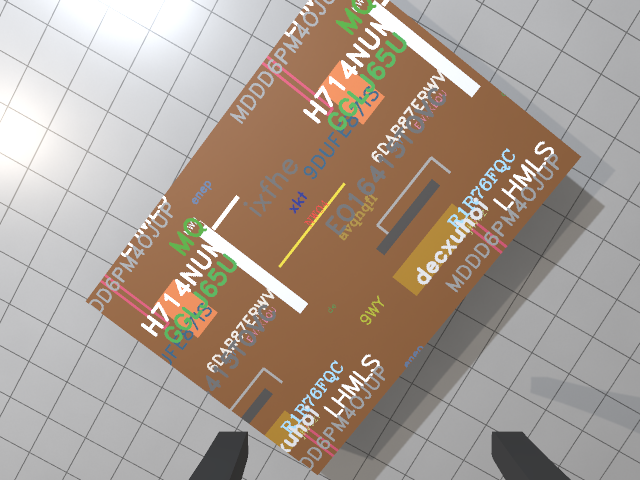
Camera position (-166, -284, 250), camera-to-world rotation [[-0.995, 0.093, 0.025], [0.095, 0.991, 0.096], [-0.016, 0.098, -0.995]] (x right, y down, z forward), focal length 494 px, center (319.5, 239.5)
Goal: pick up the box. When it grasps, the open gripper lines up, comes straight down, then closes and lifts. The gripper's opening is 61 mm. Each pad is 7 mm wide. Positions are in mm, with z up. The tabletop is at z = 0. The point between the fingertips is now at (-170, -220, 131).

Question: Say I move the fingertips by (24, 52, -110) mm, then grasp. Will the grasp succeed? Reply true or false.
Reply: false

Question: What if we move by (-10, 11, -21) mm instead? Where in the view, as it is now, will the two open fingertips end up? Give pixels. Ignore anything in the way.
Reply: (297, 441) and (505, 441)

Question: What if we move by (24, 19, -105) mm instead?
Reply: (238, 372) and (368, 372)
